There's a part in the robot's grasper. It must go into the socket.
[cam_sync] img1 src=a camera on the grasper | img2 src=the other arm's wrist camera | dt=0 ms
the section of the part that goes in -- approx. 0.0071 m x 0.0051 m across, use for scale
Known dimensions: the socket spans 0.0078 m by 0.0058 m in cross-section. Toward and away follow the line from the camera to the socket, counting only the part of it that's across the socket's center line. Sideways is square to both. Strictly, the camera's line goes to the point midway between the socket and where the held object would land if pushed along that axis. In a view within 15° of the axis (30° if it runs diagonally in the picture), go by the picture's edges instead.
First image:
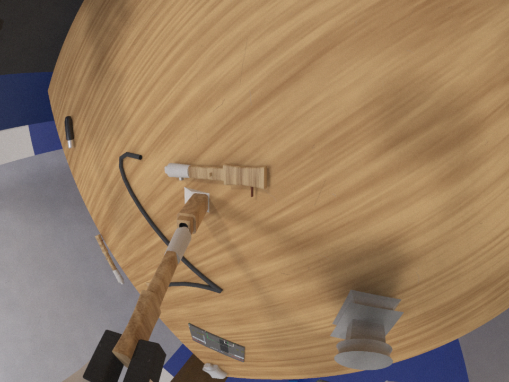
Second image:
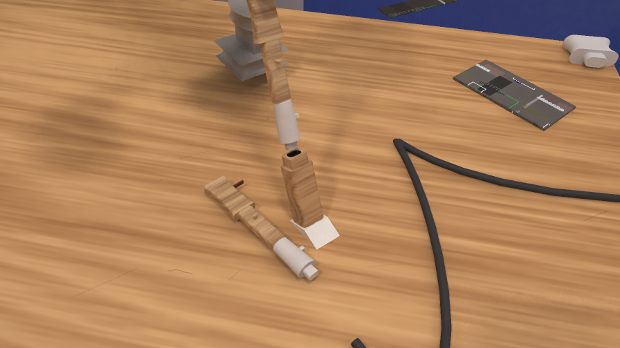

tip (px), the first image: x=185, y=231
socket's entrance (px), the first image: x=183, y=228
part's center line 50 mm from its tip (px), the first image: x=159, y=284
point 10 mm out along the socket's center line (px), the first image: x=178, y=235
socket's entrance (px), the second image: x=294, y=153
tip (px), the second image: x=291, y=148
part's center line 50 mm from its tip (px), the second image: x=273, y=62
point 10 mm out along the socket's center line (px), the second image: x=290, y=137
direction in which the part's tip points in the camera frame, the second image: [0.18, 0.88, 0.43]
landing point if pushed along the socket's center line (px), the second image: x=292, y=152
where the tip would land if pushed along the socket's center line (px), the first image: x=186, y=229
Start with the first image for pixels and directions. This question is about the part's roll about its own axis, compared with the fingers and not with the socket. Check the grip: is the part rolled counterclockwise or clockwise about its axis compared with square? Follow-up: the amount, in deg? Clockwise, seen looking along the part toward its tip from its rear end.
clockwise, 4°
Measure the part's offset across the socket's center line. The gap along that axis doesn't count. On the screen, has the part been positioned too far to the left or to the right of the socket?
It has been positioned too far to the right.
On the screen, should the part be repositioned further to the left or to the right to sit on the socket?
It should be repositioned further to the left.
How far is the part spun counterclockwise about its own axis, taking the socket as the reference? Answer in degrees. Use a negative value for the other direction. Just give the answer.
1
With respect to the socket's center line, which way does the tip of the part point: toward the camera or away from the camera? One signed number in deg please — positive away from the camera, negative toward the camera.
-1
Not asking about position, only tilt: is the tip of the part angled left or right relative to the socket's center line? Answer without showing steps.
left
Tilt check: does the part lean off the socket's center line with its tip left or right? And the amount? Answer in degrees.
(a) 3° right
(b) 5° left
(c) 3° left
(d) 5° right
c
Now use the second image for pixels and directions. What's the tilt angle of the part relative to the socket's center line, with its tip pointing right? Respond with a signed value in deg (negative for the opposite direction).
-1
